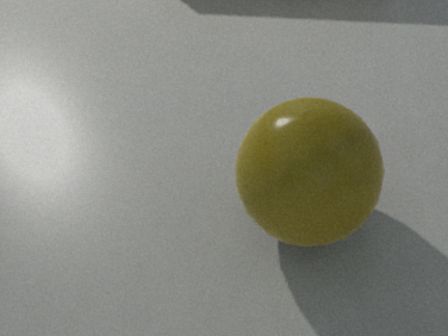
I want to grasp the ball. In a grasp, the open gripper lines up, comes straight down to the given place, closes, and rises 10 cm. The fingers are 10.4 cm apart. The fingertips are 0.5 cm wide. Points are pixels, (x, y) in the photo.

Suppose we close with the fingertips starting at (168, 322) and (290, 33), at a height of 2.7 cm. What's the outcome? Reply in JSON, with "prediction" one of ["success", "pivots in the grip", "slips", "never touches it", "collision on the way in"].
{"prediction": "slips"}
